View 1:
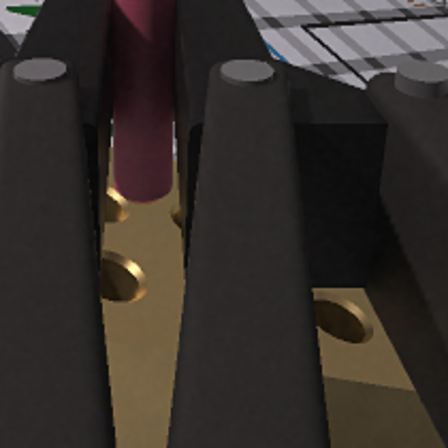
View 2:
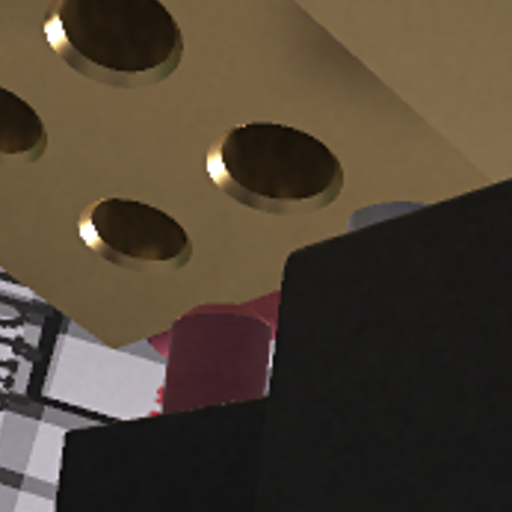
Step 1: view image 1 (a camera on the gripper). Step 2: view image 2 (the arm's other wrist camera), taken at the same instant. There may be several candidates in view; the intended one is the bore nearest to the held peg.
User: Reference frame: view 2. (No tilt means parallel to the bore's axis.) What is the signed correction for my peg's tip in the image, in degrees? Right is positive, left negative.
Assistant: 14°
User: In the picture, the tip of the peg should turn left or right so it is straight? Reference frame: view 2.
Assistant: right
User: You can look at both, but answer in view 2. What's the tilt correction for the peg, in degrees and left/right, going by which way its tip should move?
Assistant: 14° right
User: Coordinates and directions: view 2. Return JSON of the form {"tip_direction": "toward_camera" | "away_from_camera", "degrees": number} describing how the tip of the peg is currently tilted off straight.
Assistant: {"tip_direction": "toward_camera", "degrees": 12}
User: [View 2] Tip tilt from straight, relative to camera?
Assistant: 12° toward the camera.
